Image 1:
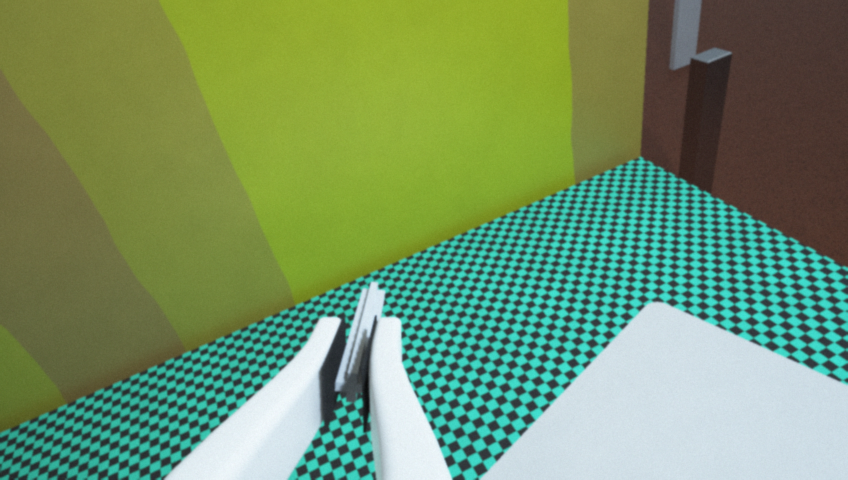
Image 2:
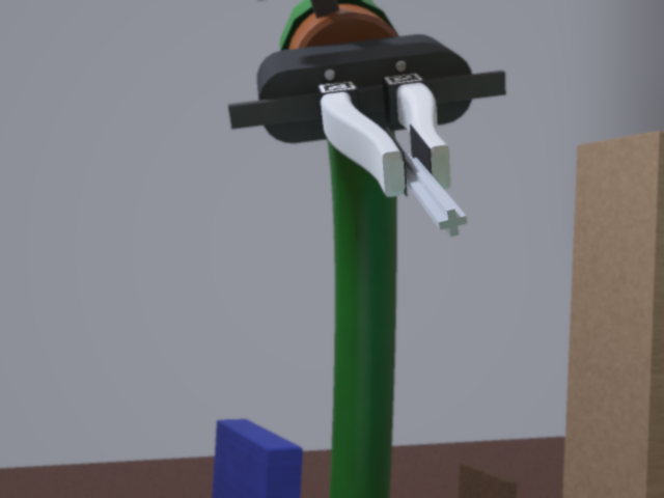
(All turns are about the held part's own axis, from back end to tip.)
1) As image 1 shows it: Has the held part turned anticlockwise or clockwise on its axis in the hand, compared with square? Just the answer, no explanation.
Clockwise
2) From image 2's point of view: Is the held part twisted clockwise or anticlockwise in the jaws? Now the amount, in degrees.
Anticlockwise, 6 degrees
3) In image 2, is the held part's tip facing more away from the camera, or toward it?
Toward
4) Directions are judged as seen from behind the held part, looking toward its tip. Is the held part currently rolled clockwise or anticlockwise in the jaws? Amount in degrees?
Clockwise, 6 degrees
